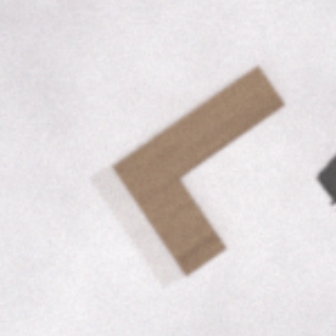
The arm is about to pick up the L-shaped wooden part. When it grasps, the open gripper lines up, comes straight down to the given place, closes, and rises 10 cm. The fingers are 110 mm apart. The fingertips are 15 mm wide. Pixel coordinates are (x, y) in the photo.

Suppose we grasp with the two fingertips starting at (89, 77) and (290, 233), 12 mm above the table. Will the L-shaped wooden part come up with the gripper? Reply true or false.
false
